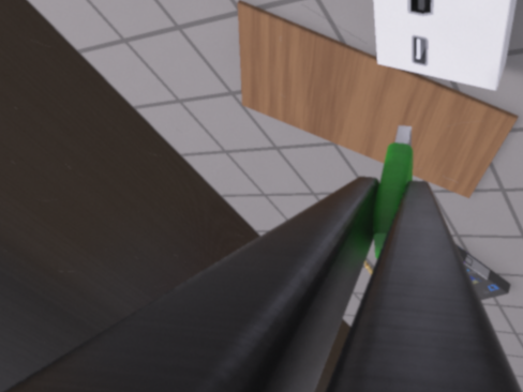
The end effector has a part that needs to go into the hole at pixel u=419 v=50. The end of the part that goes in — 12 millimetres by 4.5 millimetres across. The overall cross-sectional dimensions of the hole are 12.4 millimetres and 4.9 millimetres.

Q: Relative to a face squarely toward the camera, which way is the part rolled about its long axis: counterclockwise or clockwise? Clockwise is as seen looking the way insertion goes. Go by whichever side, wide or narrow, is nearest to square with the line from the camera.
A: counterclockwise
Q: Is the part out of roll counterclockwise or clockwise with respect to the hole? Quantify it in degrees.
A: counterclockwise, 2°
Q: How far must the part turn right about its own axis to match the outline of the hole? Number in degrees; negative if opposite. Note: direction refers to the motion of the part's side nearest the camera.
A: 2
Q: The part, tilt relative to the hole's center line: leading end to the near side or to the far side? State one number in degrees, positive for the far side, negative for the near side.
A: 12
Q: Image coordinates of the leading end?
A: (405, 139)
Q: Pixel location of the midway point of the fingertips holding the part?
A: (392, 205)
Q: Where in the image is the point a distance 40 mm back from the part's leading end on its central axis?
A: (388, 226)
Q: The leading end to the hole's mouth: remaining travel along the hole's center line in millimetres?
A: 43.9 mm
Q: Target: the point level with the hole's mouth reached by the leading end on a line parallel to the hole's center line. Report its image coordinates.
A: (441, 57)
